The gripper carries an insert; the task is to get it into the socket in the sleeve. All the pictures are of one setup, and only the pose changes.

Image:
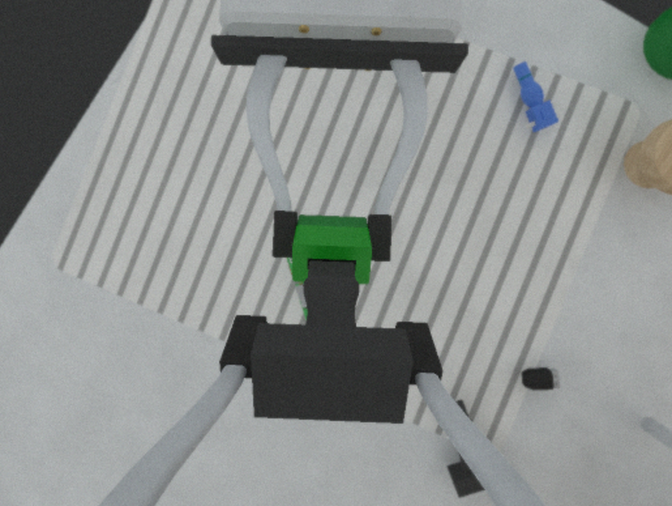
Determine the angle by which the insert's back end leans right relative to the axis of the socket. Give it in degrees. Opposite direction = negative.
0
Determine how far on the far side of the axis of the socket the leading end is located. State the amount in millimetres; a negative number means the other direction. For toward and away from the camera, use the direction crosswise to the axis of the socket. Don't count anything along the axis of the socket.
0.0
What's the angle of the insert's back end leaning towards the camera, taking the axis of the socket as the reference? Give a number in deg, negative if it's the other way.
0
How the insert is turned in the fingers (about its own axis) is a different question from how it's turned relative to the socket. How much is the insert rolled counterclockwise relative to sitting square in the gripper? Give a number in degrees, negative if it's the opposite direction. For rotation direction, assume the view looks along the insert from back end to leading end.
0
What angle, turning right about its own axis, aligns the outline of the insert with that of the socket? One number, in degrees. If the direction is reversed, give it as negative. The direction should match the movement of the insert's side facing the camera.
0
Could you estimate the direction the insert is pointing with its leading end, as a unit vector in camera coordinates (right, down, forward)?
[0.02, -0.41, 0.91]

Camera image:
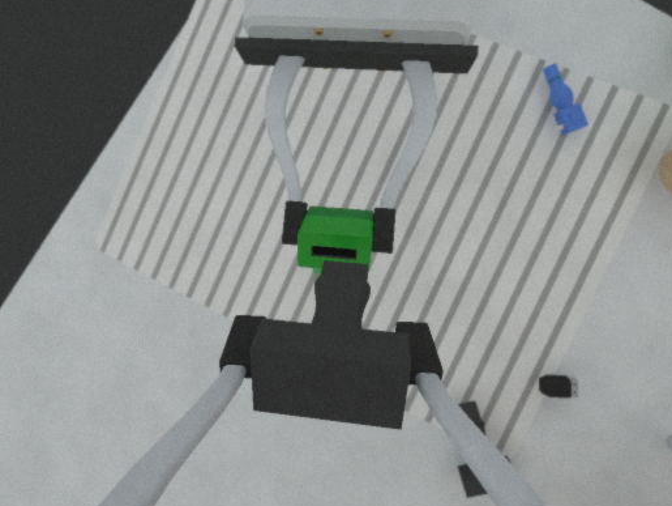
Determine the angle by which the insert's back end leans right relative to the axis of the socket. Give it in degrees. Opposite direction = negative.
0
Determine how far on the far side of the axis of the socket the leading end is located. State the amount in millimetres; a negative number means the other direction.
-1.6
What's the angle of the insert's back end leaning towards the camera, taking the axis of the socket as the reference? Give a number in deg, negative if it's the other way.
0
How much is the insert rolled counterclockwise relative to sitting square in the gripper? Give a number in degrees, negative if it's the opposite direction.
0
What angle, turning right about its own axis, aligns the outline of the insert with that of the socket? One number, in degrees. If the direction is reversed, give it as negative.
0
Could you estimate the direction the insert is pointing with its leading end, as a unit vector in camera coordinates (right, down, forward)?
[0.12, -0.40, 0.91]

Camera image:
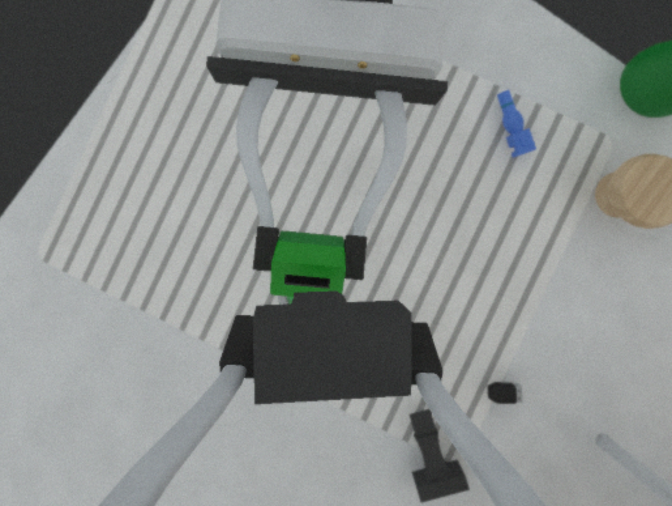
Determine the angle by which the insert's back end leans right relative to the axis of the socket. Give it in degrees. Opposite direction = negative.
5
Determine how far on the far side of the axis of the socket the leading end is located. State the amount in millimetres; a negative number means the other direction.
0.4
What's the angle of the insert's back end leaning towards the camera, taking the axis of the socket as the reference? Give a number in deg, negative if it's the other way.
21
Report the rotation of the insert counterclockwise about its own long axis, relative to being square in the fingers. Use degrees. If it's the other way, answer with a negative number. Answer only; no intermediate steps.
3
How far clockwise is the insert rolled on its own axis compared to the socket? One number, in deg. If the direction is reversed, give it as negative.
-5
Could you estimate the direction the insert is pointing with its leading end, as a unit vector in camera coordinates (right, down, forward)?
[-0.09, -0.07, 0.99]

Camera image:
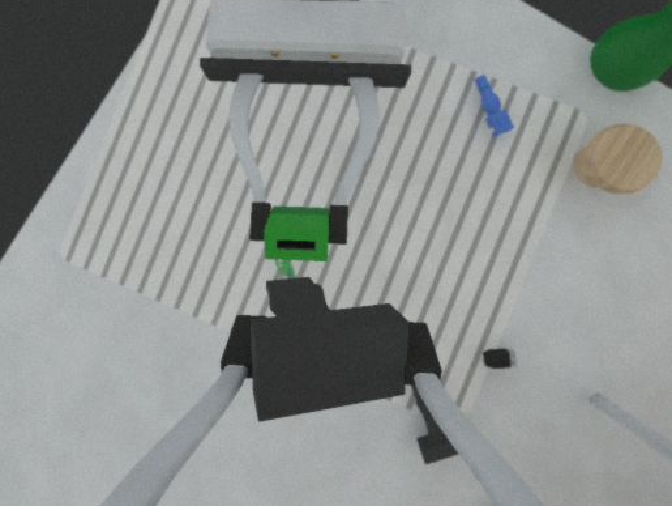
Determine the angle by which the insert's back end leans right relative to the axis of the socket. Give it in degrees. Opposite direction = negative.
15
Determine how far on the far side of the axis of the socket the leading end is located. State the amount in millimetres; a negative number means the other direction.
-2.9
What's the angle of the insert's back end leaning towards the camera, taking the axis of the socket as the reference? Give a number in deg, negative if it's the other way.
14
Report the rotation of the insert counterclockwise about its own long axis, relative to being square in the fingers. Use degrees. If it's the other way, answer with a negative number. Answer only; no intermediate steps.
2
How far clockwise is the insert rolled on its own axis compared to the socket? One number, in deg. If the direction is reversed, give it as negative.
0
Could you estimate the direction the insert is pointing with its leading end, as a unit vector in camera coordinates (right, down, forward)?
[-0.28, -0.21, 0.94]

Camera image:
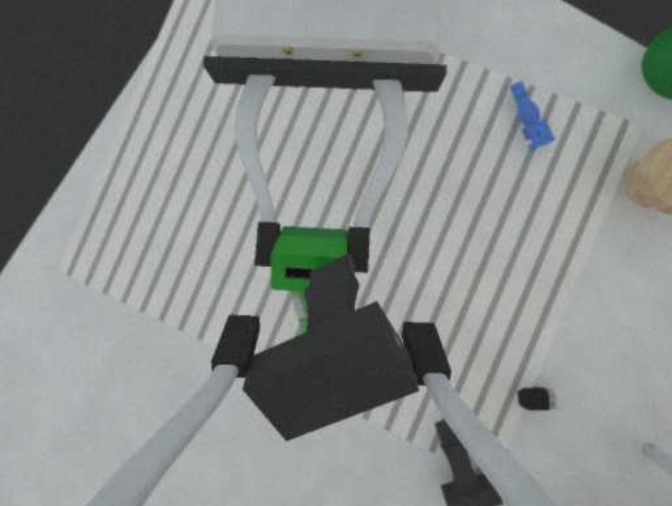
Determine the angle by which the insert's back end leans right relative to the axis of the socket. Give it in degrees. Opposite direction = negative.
3
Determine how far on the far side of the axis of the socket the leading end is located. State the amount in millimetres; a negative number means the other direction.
-9.0
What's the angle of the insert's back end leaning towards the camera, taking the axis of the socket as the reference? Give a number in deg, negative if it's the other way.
-2
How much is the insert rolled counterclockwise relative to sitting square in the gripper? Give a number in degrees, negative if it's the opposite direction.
31
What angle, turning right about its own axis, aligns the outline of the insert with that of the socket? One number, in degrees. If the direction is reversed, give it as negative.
31
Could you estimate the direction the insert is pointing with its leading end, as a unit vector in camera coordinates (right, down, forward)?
[0.02, -0.41, 0.91]

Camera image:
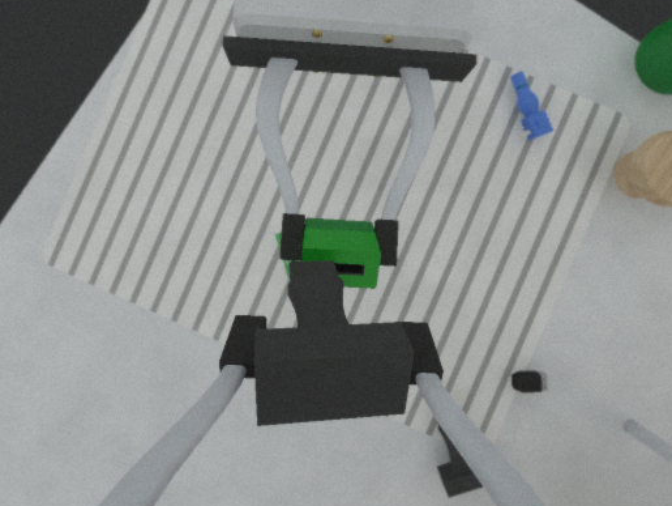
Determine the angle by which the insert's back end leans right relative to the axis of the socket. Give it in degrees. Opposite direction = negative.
7
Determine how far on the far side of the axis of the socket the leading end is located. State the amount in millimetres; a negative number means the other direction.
-3.1
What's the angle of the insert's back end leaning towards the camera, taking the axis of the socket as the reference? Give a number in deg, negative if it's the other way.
0
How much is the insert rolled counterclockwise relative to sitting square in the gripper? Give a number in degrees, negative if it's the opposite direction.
0
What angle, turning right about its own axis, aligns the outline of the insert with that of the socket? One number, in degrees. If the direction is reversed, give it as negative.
2
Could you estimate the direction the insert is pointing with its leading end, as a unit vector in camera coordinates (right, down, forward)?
[-0.12, -0.41, 0.90]

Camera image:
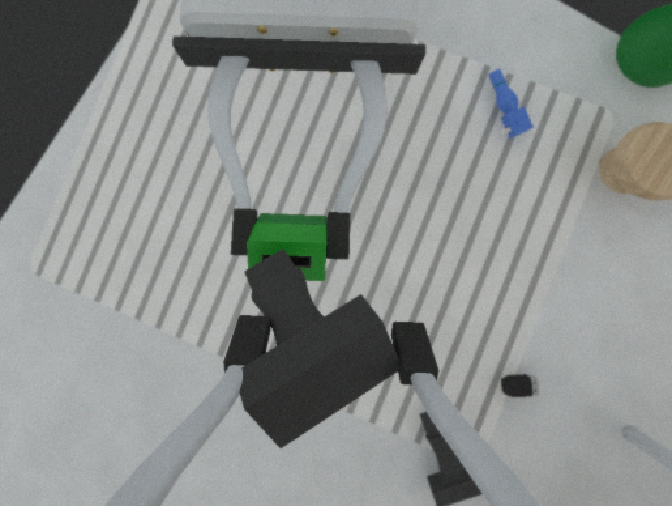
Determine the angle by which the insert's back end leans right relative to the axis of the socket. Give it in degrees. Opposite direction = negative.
24
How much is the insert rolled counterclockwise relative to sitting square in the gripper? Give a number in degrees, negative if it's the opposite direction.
24
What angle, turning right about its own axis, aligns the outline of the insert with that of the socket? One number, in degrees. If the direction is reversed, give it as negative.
25
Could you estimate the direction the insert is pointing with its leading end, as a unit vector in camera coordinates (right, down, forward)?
[-0.38, -0.43, 0.82]

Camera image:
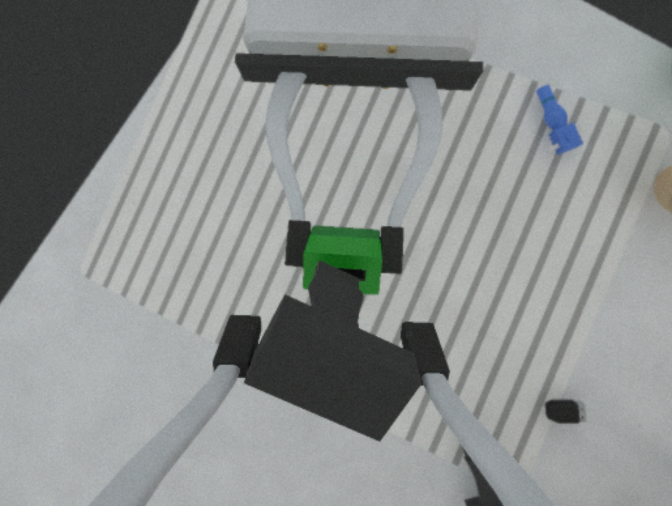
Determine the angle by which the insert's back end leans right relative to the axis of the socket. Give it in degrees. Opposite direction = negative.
2
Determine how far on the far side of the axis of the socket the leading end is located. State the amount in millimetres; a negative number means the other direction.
-0.7
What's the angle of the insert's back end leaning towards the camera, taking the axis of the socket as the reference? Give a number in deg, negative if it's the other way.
2
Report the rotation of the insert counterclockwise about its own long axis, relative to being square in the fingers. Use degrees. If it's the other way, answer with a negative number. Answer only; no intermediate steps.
-24
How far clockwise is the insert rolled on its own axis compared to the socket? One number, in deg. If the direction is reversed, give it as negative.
24
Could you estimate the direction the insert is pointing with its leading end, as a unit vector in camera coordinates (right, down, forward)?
[0.05, -0.33, 0.94]
